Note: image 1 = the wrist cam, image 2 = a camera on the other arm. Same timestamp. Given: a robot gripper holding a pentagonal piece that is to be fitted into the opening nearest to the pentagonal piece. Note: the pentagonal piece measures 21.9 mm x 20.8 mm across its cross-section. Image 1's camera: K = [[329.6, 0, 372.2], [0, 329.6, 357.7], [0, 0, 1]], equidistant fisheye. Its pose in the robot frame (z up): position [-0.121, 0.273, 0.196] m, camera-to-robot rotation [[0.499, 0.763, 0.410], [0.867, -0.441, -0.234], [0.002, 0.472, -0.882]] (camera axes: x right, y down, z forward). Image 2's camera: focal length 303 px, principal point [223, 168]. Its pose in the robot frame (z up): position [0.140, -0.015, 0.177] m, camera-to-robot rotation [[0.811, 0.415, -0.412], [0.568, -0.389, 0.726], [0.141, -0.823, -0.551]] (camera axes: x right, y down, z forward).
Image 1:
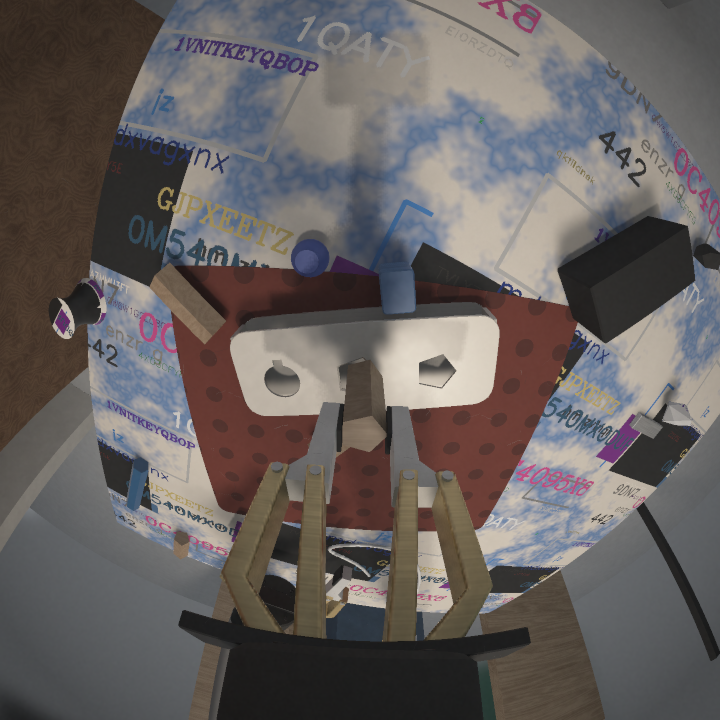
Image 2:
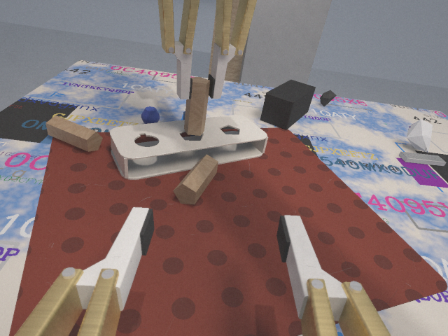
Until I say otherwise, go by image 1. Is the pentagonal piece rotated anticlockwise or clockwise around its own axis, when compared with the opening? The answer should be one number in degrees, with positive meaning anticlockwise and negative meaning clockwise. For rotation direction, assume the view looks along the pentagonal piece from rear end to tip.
-7

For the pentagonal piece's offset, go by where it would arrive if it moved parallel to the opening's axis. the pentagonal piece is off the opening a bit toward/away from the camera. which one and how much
toward, 3.1 mm

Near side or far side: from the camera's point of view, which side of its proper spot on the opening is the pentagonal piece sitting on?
Near side

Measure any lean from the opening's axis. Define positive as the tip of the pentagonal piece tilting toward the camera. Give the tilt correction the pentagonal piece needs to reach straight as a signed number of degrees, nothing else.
2

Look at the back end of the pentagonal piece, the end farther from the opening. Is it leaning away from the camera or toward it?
Toward it

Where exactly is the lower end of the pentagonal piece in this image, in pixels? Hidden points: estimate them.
[363, 375]

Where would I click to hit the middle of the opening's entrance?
[357, 377]

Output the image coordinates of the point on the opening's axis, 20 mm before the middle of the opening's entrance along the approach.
[356, 396]

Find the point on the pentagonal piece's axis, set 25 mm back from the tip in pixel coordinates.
[363, 398]

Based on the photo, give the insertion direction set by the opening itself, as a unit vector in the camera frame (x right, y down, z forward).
[0.00, -0.47, 0.88]

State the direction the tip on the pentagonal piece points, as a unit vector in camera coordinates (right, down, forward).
[-0.02, -0.44, 0.90]

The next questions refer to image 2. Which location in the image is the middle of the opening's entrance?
[191, 135]

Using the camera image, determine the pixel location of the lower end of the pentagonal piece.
[194, 131]

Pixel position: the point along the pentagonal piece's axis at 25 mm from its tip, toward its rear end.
[196, 109]

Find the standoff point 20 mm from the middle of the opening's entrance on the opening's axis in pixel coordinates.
[193, 117]

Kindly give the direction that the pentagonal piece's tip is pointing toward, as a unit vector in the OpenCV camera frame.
[-0.14, 0.84, 0.52]

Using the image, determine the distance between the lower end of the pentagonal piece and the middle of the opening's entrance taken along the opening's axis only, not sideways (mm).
2.6

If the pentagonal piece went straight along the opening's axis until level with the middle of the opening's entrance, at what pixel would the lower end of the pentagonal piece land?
[193, 133]

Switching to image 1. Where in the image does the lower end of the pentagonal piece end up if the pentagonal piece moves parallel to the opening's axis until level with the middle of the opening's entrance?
[363, 373]

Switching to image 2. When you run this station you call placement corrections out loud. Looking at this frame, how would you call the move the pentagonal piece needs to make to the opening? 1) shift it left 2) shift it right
1
